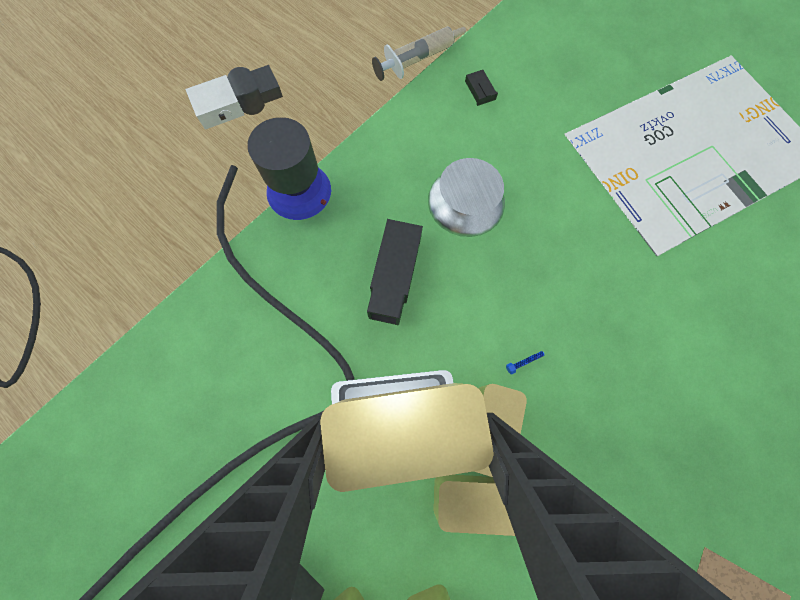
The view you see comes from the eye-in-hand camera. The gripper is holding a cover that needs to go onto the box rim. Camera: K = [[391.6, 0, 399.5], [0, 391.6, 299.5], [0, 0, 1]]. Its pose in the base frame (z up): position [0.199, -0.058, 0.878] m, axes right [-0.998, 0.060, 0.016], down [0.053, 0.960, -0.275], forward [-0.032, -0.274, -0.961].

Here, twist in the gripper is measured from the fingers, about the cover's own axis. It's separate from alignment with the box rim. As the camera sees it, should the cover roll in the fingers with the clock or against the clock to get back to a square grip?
with the clock
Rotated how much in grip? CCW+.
+7°
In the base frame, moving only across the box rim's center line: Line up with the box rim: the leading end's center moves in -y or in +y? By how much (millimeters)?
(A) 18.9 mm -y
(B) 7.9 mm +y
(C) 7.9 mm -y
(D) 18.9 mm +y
C
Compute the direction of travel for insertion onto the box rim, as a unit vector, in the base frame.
[0.00, 0.00, -1.00]
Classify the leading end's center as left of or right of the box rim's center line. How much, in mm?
3.8 mm right
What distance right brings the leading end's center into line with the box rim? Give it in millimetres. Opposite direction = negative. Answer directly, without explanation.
-3.8
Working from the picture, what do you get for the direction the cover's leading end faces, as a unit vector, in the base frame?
[-0.01, -0.08, -1.00]
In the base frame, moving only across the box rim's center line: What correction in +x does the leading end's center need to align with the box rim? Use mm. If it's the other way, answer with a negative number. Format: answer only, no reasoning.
+3.3
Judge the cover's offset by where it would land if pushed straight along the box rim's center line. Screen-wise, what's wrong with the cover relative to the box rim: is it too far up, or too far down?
It's too far down on the screen.
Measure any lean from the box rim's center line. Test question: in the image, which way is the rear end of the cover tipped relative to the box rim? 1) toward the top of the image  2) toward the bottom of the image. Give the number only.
2
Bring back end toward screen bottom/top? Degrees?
Toward screen top, 5°
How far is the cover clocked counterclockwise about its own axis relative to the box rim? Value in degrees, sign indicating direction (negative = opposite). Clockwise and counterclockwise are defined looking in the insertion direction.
+2
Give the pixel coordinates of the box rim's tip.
(394, 404)
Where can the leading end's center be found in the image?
(404, 426)
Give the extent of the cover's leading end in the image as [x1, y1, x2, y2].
[332, 381, 478, 473]
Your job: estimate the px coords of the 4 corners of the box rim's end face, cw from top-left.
(330, 382), (451, 369), (459, 427), (334, 442)
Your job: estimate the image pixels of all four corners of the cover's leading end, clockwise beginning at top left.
(332, 401), (465, 381), (478, 451), (340, 473)
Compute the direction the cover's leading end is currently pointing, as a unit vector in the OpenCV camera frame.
[-0.01, 0.20, 0.98]
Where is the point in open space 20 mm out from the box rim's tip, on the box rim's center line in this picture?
(394, 403)
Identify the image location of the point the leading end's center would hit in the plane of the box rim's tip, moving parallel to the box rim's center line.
(404, 426)
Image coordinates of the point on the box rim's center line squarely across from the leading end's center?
(394, 404)
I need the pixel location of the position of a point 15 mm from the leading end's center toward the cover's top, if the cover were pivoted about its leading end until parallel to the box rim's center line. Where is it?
(405, 427)
